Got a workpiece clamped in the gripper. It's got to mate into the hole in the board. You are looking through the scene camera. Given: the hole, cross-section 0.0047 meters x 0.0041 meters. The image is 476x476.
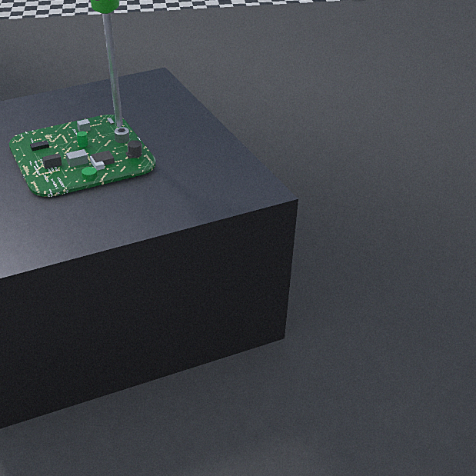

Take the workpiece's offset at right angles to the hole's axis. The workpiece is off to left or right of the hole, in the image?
Left
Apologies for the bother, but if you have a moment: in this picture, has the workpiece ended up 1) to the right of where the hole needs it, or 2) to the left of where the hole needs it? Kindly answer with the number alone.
2
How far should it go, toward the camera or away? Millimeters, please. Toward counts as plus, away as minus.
+3 mm
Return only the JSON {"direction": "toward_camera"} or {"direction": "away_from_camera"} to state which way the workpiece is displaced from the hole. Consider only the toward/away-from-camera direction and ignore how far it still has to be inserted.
{"direction": "away_from_camera"}
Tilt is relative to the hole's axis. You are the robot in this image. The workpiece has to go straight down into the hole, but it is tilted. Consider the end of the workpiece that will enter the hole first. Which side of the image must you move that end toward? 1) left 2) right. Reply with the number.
1
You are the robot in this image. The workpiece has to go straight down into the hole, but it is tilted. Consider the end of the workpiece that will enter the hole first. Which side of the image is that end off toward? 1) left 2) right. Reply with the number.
2
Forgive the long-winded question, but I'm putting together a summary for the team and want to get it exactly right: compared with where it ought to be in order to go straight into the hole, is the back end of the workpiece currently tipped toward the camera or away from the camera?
Toward
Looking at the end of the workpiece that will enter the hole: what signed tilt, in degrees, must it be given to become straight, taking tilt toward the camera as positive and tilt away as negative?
18°
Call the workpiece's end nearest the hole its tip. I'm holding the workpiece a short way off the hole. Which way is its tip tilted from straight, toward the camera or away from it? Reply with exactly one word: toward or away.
away
